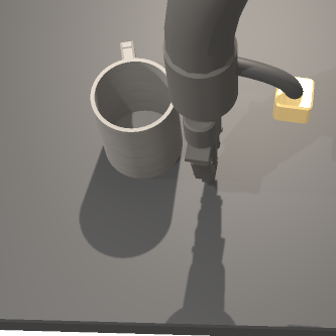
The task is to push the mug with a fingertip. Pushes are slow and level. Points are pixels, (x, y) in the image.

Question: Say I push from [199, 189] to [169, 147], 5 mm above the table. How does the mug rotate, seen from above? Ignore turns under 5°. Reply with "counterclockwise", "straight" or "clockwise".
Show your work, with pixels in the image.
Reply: In the image, it goes mostly up.
The center of mass is at [138, 117]. Projected to the push's height, it's at [142, 135].
The push's line passes right of the center of mass.
Pushing up, right of the center of mass, turns it counterclockwise.
Answer: counterclockwise
